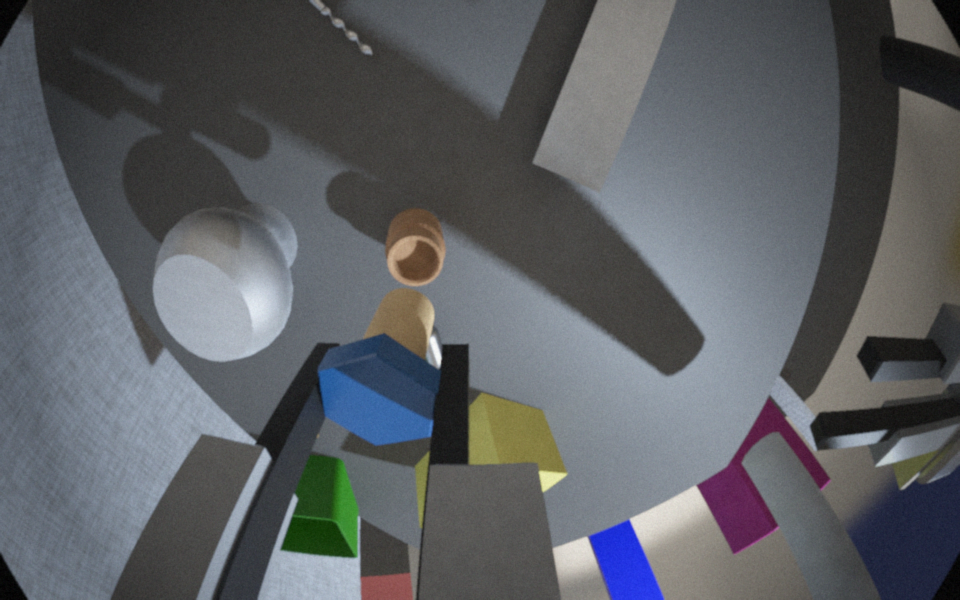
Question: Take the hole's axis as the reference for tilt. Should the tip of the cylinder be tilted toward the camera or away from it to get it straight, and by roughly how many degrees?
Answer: Toward the camera, 4°

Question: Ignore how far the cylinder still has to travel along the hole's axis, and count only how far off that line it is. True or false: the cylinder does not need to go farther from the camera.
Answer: False

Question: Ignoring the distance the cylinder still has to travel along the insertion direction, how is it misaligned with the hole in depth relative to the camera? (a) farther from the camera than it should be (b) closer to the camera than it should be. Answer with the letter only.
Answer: b

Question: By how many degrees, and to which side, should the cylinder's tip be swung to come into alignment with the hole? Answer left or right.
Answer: 10 degrees, left

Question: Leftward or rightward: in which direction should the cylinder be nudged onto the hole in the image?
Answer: Rightward

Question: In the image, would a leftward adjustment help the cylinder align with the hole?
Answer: No
